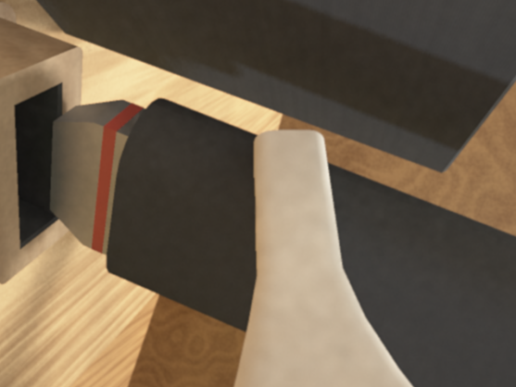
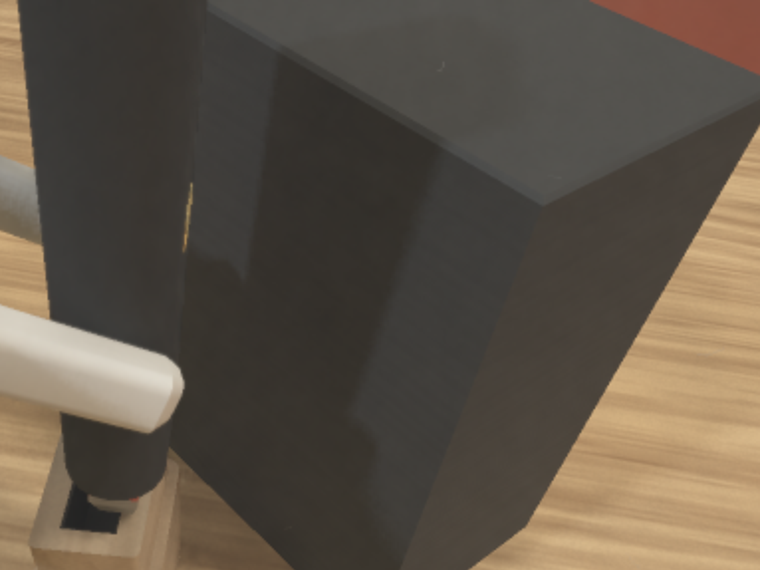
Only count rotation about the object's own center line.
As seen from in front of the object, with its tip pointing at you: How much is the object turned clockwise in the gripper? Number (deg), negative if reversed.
-15
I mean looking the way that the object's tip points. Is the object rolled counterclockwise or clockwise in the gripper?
clockwise
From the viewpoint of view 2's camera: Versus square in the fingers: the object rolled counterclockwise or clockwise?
clockwise
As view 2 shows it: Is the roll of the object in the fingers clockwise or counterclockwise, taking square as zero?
clockwise
